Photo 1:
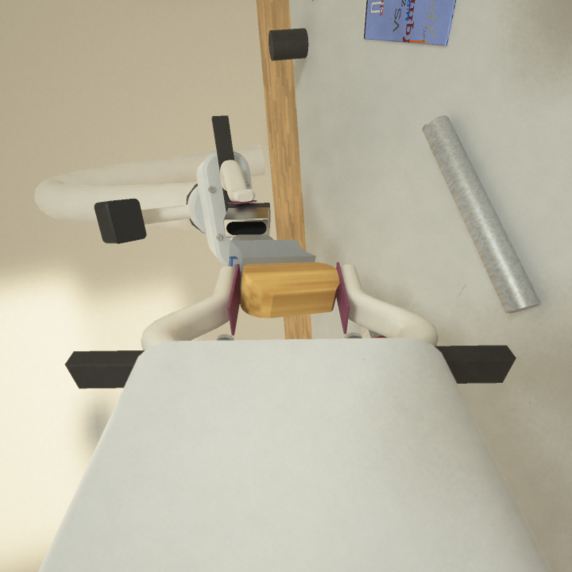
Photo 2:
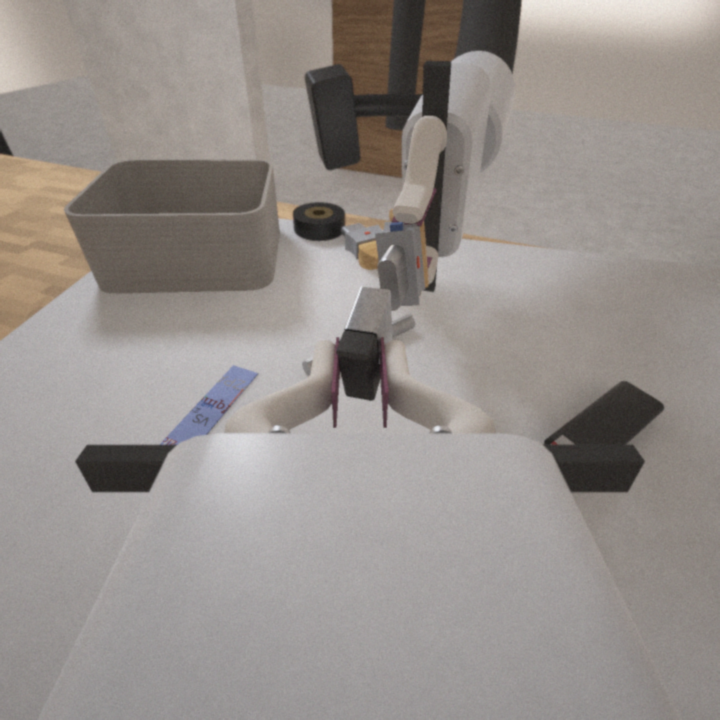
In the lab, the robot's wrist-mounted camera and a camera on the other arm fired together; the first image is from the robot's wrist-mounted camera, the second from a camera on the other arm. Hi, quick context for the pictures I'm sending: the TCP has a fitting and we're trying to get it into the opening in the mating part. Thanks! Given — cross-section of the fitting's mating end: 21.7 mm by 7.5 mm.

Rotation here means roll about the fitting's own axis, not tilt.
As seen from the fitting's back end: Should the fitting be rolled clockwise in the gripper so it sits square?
no
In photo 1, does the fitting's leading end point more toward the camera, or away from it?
away
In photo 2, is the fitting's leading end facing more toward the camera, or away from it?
toward
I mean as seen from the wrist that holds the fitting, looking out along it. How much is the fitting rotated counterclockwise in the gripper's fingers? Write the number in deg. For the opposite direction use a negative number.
-10
